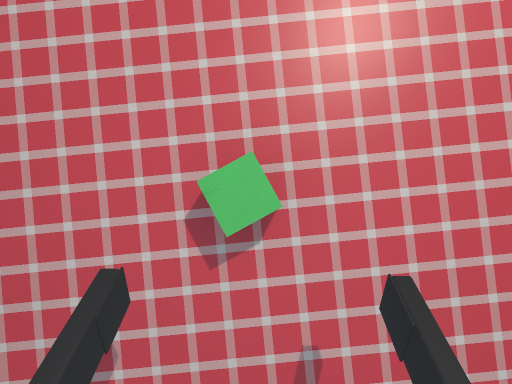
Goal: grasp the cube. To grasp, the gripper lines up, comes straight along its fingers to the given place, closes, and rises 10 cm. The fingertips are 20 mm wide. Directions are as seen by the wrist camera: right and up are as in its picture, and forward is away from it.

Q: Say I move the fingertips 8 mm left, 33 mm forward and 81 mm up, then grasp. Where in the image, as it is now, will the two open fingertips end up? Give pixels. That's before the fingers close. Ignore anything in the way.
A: [136, 114] and [345, 119]

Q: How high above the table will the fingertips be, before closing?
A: 43 mm

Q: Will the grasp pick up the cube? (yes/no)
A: no

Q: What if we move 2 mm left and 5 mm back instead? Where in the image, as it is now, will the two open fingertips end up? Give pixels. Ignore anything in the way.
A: [118, 287] and [383, 294]

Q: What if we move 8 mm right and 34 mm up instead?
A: [144, 205] and [400, 212]

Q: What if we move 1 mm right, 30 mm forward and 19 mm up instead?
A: [151, 231] and [363, 237]

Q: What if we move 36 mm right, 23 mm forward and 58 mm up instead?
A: [217, 156] and [439, 161]

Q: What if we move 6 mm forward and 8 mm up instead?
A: [132, 262] and [378, 268]

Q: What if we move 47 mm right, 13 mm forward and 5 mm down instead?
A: [237, 287] and [472, 293]

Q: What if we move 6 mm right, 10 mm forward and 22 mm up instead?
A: [149, 230] and [388, 236]

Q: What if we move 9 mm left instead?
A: [107, 284] and [363, 291]
